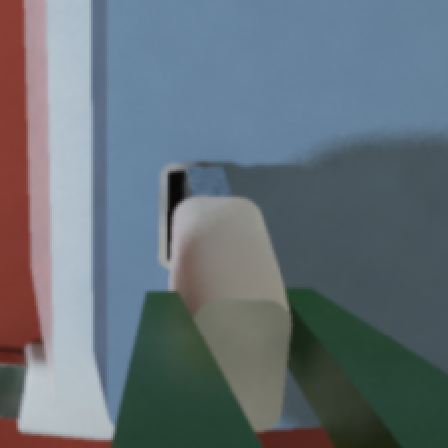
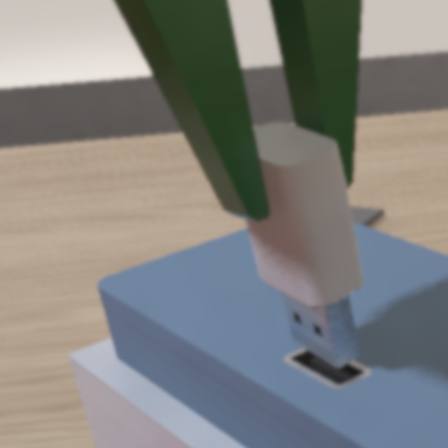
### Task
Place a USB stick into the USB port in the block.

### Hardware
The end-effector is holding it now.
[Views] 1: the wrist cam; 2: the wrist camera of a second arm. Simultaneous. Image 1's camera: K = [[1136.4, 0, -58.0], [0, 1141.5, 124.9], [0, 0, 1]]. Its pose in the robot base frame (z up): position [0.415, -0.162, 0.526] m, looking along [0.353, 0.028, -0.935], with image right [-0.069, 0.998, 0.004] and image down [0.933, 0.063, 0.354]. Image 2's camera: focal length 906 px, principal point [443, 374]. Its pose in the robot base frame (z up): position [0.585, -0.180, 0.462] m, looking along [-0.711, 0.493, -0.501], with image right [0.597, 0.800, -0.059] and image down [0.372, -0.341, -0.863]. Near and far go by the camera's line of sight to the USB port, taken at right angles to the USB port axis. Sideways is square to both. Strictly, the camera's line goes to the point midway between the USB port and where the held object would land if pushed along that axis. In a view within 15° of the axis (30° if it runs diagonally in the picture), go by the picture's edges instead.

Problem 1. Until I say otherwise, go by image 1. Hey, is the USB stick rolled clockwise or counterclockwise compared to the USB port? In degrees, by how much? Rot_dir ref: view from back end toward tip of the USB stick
clockwise, 1.5 degrees

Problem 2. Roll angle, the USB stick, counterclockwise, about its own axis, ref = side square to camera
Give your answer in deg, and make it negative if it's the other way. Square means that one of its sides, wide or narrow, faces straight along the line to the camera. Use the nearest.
-14.9

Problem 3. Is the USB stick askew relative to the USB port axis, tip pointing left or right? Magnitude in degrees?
right, 6.7 degrees

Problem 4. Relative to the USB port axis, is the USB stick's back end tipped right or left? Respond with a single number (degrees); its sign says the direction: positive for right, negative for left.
-6.7

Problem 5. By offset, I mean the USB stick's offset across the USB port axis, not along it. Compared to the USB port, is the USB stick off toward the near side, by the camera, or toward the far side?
Toward the near side, 0.9 mm.
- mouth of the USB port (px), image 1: [187, 216]
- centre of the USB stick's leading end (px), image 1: [202, 209]
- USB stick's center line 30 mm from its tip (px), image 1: [234, 347]
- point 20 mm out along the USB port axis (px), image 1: [224, 293]
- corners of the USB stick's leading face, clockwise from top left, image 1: [186, 165], [223, 166], [216, 251], [181, 250]
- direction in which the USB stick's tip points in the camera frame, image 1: [0.10, -0.40, 0.91]
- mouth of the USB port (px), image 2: [326, 365]
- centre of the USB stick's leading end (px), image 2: [326, 348]
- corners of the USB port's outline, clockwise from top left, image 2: [288, 358], [315, 346], [366, 372], [338, 386]
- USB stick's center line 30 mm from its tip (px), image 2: [286, 166]
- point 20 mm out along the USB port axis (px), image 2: [309, 242]
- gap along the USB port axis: 1.7 mm
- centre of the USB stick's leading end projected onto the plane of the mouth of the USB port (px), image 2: [327, 358]
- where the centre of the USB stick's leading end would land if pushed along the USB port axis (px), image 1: [199, 203]
